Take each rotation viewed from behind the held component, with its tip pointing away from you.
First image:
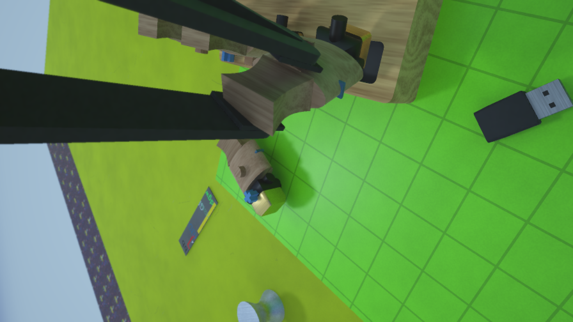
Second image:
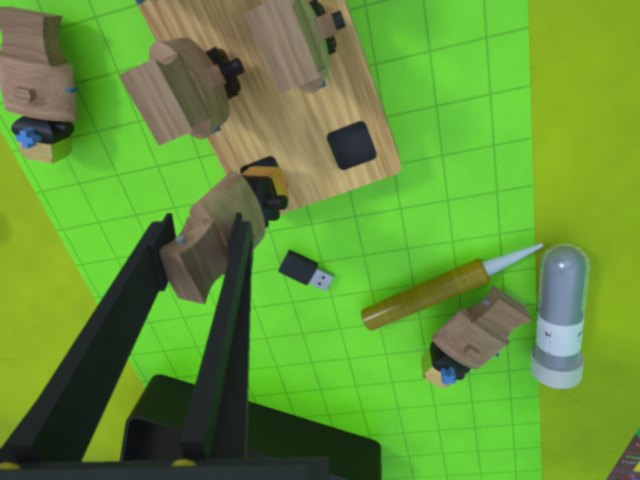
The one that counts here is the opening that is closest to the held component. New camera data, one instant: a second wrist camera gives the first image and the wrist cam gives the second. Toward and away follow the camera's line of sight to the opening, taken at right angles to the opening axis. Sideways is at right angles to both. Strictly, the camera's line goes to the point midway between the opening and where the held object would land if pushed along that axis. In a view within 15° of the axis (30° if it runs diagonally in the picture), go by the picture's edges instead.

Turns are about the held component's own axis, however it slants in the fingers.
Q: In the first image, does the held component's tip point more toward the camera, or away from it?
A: Away
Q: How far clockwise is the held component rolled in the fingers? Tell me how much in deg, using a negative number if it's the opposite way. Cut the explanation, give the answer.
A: -14.7
